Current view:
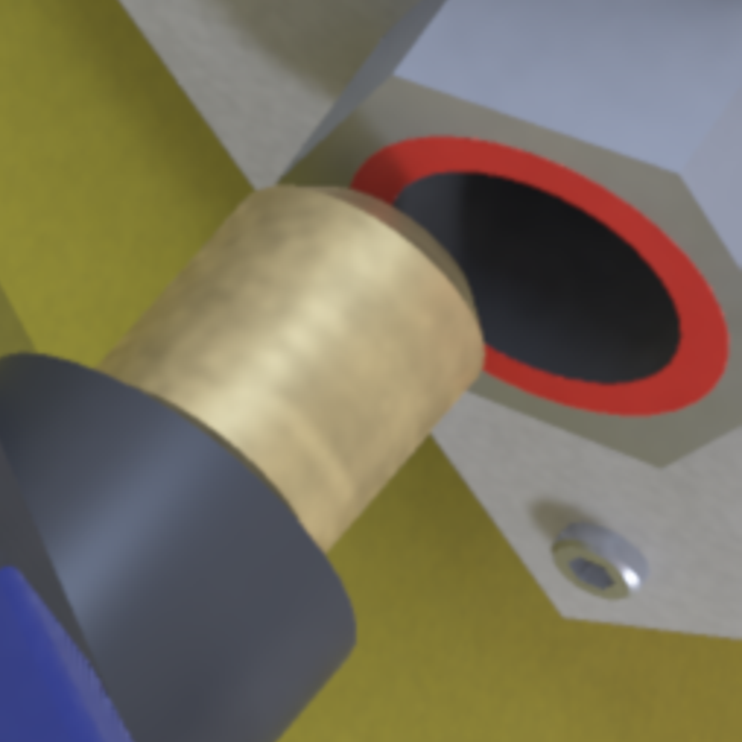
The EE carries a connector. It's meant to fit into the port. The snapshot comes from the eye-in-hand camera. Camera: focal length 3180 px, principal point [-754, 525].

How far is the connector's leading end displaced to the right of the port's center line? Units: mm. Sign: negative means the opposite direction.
-4.9

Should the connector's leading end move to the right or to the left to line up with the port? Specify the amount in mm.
Right, 4.9 mm

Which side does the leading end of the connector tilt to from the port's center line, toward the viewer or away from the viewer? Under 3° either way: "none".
Toward

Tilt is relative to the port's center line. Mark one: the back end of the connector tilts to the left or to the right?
left

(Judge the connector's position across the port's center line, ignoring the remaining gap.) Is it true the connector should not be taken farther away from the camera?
Yes

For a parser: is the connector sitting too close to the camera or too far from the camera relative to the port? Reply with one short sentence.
It is too far from the camera.
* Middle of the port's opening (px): [531, 278]
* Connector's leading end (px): [384, 259]
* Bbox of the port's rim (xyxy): [389, 170, 681, 383]
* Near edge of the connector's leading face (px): [410, 218]
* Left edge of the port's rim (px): [396, 196]
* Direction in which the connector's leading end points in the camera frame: [0.68, -0.71, 0.18]
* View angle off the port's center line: 58.3°
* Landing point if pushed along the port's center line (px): [404, 232]
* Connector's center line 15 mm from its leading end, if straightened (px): [178, 543]
